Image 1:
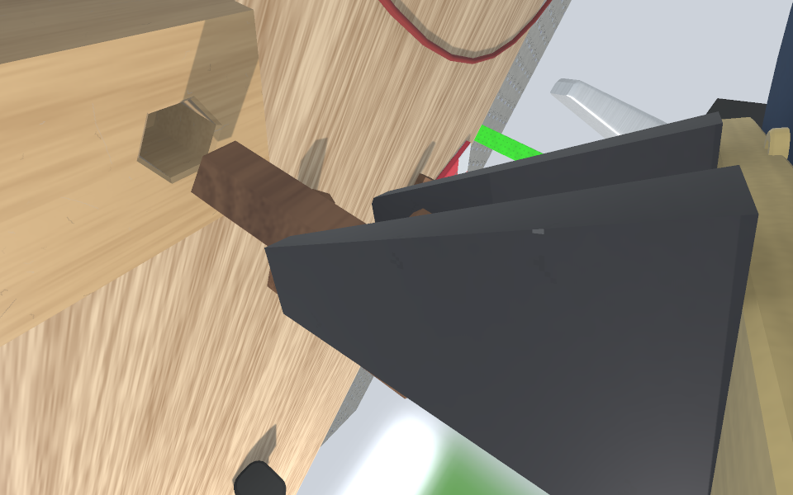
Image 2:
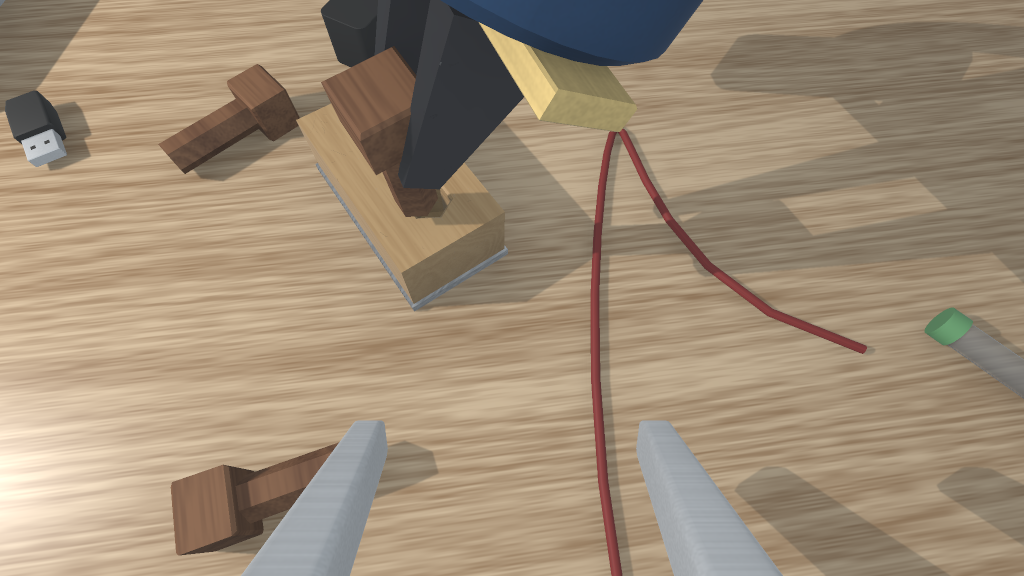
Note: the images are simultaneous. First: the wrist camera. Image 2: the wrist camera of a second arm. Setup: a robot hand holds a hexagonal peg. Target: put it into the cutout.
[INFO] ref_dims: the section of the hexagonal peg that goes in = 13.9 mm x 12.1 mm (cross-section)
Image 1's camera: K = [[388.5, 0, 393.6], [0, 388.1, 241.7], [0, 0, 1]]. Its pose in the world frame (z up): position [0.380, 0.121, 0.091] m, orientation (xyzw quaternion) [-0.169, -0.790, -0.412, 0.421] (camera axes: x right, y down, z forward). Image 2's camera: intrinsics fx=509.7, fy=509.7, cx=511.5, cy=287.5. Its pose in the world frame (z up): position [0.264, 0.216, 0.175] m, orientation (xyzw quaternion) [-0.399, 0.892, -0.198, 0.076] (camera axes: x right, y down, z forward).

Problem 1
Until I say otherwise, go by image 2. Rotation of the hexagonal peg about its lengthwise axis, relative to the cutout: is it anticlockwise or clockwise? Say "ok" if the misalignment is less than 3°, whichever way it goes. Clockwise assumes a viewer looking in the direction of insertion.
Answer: ok
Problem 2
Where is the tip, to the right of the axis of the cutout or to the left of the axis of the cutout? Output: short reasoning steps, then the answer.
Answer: Tip at [416, 199], cutout at [428, 199]
Gap along the axis ≈ 6.8 mm
Pushed straight in, it lands at [419, 211]
Its miss has a component of 11.2 px to the left
Scale that way ≈ 2.99 px/mm
Offset = 11.2 / 2.99 = 3.7 mm
Answer: left
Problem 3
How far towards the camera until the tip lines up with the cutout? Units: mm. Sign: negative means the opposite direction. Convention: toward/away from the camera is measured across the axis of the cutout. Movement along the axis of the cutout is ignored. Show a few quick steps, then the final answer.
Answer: Image 2: tip at [416, 199], cutout at [428, 199]
Image 1: tip at [223, 174], cutout at [182, 141]
Let g be the gap along the axis, d the offset away from image 2's camera, and s the offset to the right in image 2
s ≈ -3.8 mm
In image 2 it looks 0.7 mm out along the axis: 0.57 g + 0.82 d + 0.02 s = 0.7
In image 1 it looks 8.4 mm out along the axis: 0.66 g - 0.61 d - 0.43 s = 8.4
Solving: g = 6.8 mm, d = -3.8 mm
Answer: -3.8
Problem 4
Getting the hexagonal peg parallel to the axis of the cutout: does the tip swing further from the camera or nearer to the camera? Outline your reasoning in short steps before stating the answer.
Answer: Tip at [416, 199]
50 mm back along its center line: [377, 91]
If it were straight, that would be at [384, 77]
The difference has a component of 11.6 px nearer to the camera
At about 3.19 px/mm, that's 11.6 / 3.19 = 3.6 mm
Its back end leans asin(3.6 / 50) = 4° that way, so its tip points further from the camera
Answer: nearer
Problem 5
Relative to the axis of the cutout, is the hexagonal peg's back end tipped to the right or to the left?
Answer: left
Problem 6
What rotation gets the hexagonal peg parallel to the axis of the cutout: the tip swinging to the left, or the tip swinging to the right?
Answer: left
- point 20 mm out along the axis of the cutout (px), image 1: [260, 193]
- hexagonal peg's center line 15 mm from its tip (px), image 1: [284, 215]
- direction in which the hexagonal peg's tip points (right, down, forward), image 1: [-0.82, -0.52, 0.22]
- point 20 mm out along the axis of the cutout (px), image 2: [419, 162]
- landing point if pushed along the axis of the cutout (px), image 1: [199, 158]
